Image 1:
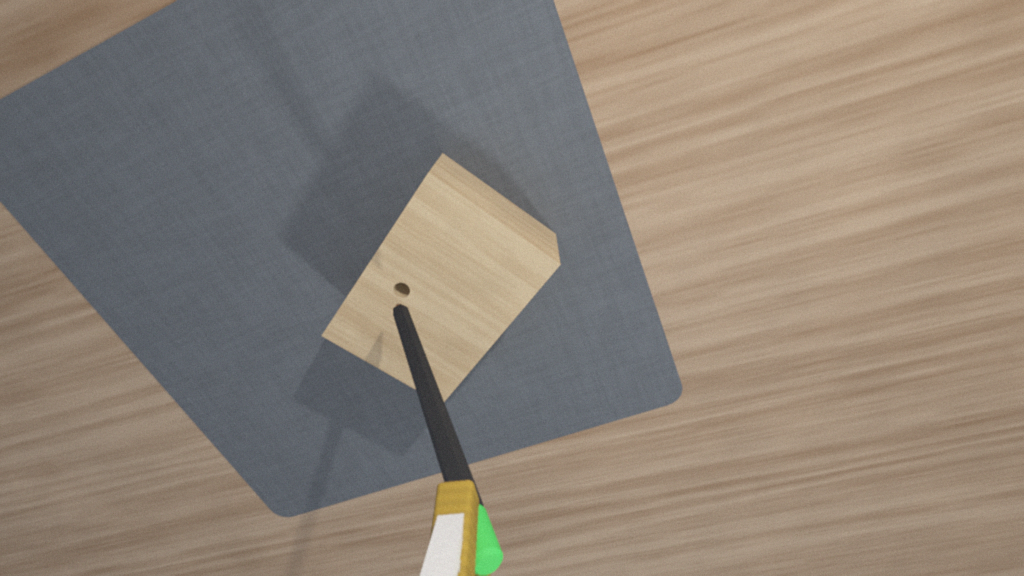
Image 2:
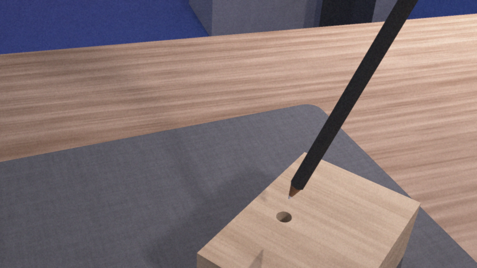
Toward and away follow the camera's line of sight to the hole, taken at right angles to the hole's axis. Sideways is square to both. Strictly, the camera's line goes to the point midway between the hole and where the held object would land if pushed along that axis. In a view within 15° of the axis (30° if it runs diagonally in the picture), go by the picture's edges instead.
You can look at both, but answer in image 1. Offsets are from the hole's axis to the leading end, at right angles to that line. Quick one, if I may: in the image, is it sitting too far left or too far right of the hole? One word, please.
right

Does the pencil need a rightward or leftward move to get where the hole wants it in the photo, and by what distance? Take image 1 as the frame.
Leftward, 1 mm

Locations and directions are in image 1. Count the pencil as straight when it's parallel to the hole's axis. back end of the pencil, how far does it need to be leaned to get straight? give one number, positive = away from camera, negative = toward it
+14°

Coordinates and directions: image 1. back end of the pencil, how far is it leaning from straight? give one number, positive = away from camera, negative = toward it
-14°

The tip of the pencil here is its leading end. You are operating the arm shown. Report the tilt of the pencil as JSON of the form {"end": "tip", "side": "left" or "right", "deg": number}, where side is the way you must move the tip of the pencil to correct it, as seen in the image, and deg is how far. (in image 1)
{"end": "tip", "side": "right", "deg": 16}
